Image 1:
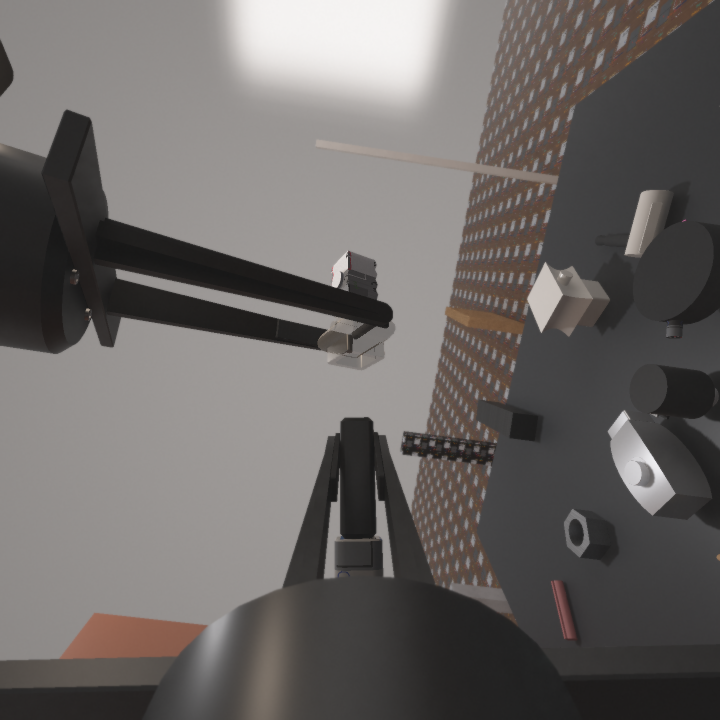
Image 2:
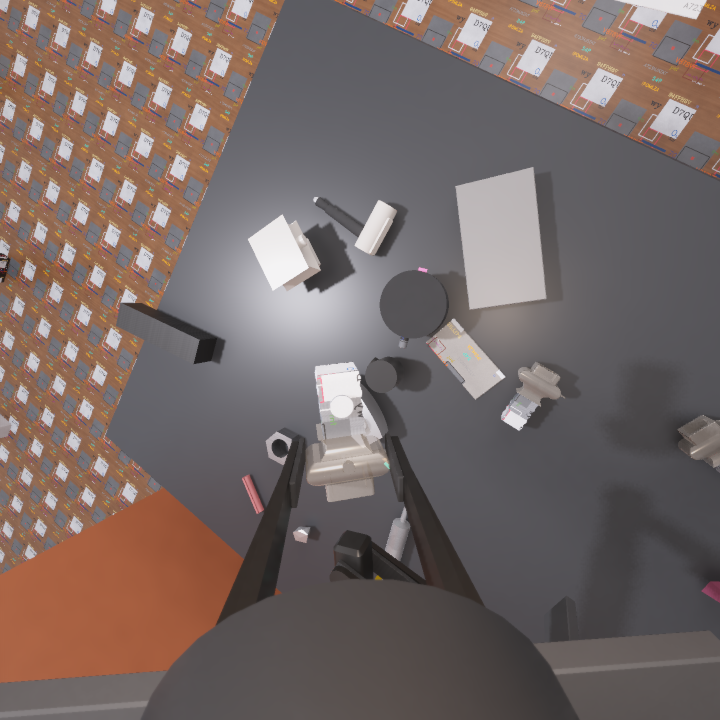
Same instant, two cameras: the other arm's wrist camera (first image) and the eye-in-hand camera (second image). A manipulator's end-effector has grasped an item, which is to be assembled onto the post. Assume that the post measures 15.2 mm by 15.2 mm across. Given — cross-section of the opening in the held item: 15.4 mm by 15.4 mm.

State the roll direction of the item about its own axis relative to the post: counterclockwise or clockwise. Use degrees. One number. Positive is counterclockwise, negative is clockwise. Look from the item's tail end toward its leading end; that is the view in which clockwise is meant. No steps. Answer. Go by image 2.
32
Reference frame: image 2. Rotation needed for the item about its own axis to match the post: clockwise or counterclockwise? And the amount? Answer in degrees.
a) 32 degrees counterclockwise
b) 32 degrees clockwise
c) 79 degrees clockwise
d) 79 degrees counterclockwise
b
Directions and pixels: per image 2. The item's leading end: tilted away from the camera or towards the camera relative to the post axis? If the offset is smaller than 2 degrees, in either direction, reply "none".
none
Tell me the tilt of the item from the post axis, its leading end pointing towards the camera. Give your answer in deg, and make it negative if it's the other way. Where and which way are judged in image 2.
1
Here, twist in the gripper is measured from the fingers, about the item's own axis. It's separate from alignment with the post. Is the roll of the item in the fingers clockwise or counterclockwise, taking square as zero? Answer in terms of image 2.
counterclockwise
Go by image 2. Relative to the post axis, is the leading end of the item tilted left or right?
right
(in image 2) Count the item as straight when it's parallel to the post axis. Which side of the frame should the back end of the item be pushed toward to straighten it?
Right
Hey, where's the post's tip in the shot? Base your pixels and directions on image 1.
(356, 419)
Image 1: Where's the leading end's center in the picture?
(355, 360)
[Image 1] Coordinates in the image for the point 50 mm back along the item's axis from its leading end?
(353, 273)
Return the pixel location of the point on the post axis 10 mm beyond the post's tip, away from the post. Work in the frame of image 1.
(356, 398)
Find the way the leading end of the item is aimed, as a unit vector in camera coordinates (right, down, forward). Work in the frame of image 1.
[0.03, 0.93, -0.36]
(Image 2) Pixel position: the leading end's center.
(348, 486)
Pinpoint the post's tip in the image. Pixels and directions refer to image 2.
(352, 539)
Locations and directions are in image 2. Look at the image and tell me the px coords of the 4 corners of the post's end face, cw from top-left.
(346, 529), (367, 534), (358, 550), (336, 544)
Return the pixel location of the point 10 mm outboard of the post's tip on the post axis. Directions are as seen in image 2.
(351, 521)
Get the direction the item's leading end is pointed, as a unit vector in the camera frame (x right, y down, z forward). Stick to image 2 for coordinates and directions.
[0.09, 0.97, 0.24]
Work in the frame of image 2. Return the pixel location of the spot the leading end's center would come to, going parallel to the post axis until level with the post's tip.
(352, 539)
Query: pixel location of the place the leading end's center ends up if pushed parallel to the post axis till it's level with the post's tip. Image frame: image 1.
(356, 419)
